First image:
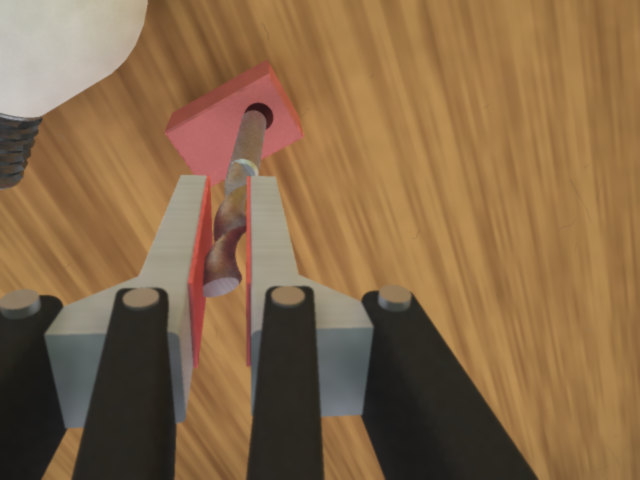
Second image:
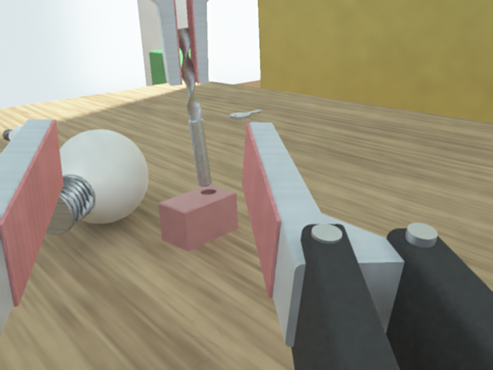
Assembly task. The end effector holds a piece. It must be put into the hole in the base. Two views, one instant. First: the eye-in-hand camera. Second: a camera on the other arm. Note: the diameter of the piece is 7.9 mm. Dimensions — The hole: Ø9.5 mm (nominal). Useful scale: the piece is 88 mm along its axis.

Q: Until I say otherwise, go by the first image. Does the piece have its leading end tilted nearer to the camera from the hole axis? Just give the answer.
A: yes
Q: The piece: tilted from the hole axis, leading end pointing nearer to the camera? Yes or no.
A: yes
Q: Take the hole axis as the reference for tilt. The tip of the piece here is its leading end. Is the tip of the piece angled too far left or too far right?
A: Too far right
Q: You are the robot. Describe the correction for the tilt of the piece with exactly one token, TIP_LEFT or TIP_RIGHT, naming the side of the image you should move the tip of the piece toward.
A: TIP_LEFT
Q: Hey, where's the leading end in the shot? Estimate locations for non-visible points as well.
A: (253, 121)
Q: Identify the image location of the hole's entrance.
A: (258, 117)
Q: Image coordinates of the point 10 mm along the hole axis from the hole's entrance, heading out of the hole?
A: (259, 126)
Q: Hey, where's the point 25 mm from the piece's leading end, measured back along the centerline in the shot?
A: (247, 152)
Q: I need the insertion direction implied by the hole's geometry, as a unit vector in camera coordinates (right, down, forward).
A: [-0.12, -0.49, 0.87]
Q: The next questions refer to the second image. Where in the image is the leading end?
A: (205, 184)
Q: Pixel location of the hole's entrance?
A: (208, 191)
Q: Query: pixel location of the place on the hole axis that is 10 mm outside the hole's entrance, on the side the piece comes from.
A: (207, 175)
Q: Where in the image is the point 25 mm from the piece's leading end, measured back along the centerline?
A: (199, 144)
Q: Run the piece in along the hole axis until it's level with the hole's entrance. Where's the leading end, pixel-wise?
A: (205, 192)
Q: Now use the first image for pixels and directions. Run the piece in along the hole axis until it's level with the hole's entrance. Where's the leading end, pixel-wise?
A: (253, 117)
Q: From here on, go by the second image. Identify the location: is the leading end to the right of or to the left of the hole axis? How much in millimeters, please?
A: 2 mm left
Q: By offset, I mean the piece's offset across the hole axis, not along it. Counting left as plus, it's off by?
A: 2 mm
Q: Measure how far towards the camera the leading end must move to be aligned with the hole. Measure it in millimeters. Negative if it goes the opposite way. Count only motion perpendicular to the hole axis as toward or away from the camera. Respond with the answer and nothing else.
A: 0
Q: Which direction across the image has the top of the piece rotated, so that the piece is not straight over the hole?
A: Left
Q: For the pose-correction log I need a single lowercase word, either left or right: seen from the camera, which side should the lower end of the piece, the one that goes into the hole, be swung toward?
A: left
